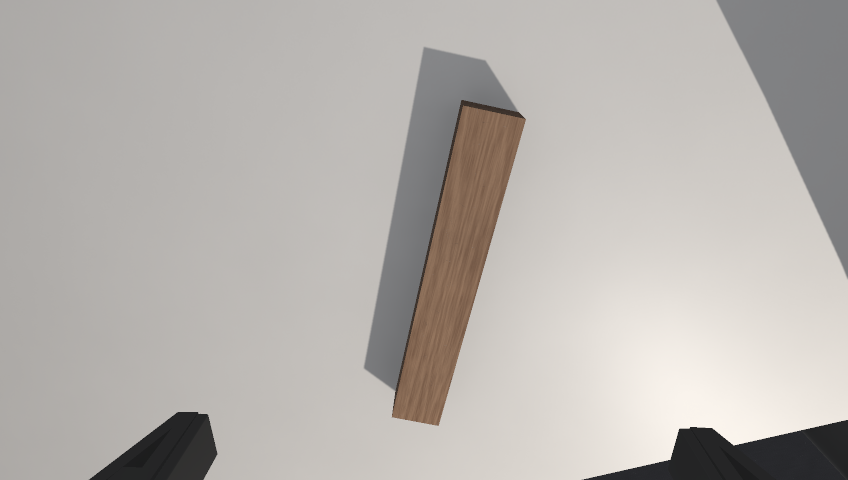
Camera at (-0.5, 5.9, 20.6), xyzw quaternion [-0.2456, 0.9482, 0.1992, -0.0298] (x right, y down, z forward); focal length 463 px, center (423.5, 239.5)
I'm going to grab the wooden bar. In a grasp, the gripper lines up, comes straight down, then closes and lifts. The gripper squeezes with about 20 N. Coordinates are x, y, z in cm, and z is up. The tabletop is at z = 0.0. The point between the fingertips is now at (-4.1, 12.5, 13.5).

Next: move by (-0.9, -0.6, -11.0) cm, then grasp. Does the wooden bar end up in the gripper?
No.

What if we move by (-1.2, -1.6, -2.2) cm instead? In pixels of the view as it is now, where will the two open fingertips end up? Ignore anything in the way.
(323, 341) and (715, 351)

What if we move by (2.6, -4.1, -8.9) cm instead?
(296, 126) and (572, 127)
